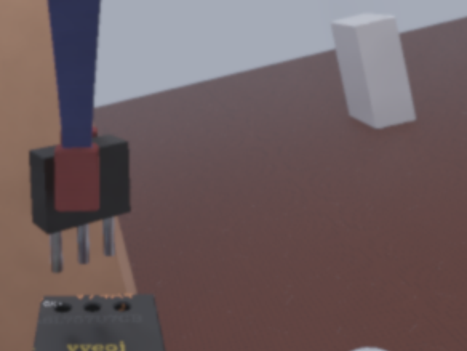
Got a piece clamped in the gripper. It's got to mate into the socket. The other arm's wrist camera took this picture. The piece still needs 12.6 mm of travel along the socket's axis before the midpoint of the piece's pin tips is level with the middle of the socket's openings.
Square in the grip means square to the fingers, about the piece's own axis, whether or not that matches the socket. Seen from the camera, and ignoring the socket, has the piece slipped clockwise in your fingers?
No
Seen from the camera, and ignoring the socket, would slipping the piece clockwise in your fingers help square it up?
Yes
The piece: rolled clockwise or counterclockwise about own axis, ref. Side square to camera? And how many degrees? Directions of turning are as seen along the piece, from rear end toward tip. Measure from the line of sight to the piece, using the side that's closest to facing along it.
Counterclockwise, 29 degrees
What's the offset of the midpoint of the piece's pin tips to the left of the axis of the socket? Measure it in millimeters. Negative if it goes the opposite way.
2.0
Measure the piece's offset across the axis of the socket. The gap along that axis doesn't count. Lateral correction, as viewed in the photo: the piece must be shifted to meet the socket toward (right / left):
Right
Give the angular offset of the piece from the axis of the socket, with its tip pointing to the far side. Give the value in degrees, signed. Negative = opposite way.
2
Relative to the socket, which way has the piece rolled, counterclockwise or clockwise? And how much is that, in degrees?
Counterclockwise, 30 degrees
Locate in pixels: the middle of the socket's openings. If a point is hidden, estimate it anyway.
[92, 306]
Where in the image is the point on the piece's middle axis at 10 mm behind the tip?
[82, 226]
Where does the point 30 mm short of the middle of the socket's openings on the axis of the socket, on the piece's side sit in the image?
[90, 198]
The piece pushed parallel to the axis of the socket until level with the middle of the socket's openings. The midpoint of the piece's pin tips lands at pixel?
[84, 307]
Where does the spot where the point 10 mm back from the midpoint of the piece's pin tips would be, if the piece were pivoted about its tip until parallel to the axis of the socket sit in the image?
[83, 225]
